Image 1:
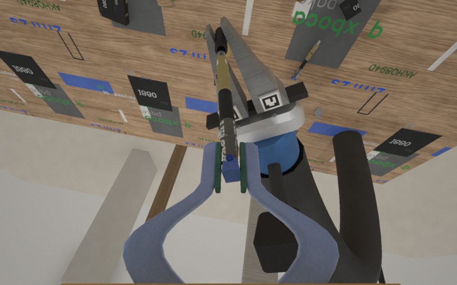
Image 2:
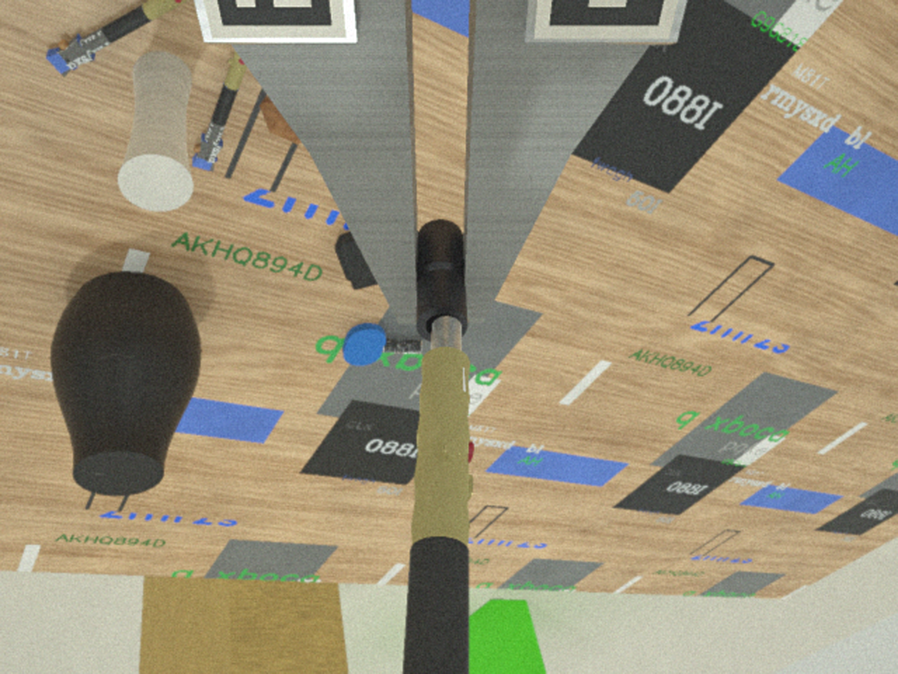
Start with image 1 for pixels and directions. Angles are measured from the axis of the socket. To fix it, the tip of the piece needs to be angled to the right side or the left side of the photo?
It needs to be angled to the right side.
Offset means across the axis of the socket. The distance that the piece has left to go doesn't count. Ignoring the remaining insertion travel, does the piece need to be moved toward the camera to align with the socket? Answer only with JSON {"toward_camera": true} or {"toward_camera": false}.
{"toward_camera": true}
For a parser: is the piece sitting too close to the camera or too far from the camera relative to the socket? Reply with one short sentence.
It is too far from the camera.
